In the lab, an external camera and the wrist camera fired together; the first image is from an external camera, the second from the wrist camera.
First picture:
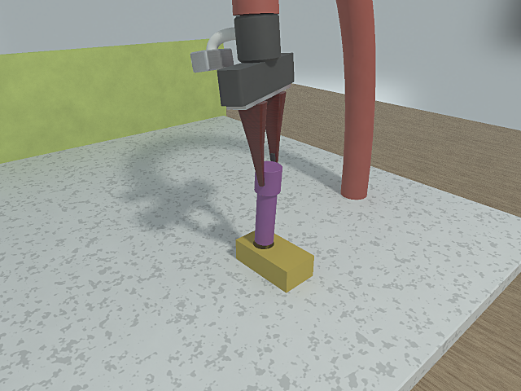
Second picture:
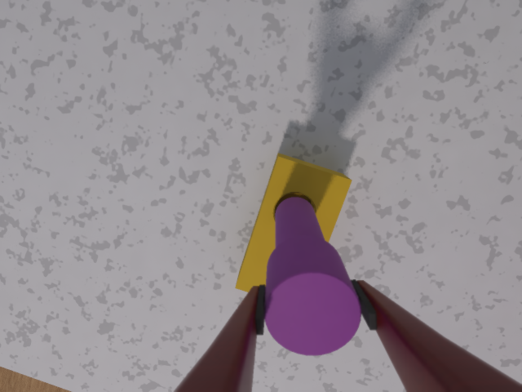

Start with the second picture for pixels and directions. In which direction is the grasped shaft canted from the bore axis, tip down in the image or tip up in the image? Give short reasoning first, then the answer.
Tip at [294, 216]
50 mm back along its center line: [299, 244]
If it were straight, that would be at [299, 239]
The difference has a component of 5.1 px down in the image
At about 1.69 px/mm, that's 5.1 / 1.69 = 3.0 mm
Its tail end leans asin(3.0 / 50) = 3° that way, so its tip points up in the image
Final answer: up
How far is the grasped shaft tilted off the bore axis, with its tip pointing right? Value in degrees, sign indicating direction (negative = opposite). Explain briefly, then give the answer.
Tip at [294, 216]
50 mm back along its center line: [299, 244]
If it were straight, that would be at [299, 239]
The difference has a component of 0.2 px right
At about 1.78 px/mm, that's 0.2 / 1.78 = 0.1 mm
Its tail end leans asin(0.1 / 50) = 0° that way
Final answer: 0
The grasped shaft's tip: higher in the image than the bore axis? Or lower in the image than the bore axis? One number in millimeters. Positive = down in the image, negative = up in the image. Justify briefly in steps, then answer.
Tip at [294, 216], bore at [294, 212]
Gap along the axis ≈ 5.9 mm
Pushed straight in, it lands at [294, 213]
Its miss has a component of 0.9 px down in the image
Scale that way ≈ 1.34 px/mm
Offset = 0.9 / 1.34 = 0.7 mm
Final answer: 0.7
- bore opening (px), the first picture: [263, 243]
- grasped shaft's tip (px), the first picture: [264, 240]
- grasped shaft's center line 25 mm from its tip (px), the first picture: [265, 225]
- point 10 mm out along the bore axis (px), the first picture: [263, 237]
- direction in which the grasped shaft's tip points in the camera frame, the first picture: [-0.05, 0.88, 0.47]
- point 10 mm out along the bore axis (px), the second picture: [295, 216]
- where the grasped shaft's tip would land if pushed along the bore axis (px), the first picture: [264, 243]
